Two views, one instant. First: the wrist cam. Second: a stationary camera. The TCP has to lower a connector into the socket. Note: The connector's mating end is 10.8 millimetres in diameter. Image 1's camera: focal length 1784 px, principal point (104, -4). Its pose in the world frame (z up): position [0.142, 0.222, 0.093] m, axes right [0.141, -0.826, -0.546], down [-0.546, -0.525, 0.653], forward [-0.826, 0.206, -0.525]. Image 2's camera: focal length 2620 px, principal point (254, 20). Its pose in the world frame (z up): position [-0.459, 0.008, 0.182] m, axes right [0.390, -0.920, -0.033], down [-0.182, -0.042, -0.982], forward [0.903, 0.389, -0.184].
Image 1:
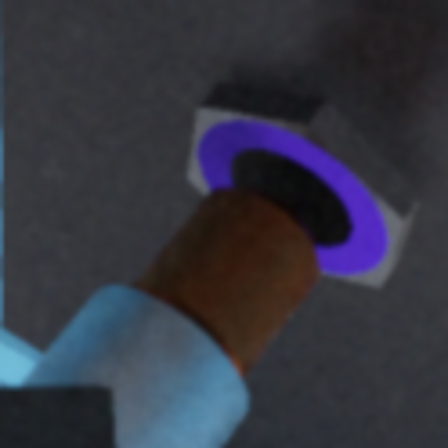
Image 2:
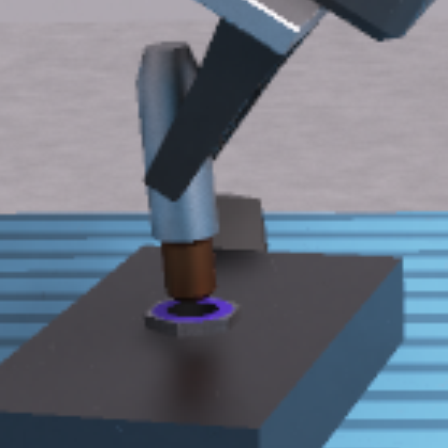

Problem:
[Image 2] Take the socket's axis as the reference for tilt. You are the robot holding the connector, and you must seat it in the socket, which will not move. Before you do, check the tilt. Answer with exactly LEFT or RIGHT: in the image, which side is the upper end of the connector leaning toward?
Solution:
LEFT
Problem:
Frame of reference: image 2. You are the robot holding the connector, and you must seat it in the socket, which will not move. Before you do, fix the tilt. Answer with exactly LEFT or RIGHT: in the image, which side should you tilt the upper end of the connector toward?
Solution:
RIGHT
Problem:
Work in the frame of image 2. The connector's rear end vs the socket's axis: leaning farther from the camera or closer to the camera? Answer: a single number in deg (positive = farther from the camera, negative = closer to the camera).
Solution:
1
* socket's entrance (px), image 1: (290, 198)
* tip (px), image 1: (273, 223)
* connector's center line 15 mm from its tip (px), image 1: (161, 364)
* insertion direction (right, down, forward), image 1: [0.55, -0.65, 0.52]
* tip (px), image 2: (192, 297)
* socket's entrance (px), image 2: (192, 309)
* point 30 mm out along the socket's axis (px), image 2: (187, 171)
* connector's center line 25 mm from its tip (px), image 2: (180, 182)
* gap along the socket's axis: 3 mm
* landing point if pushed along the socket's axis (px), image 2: (192, 309)
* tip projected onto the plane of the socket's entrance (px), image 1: (290, 198)
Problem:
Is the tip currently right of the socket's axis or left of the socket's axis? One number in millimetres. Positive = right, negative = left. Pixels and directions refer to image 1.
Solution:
0
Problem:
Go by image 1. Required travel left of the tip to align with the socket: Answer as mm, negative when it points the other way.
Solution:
0
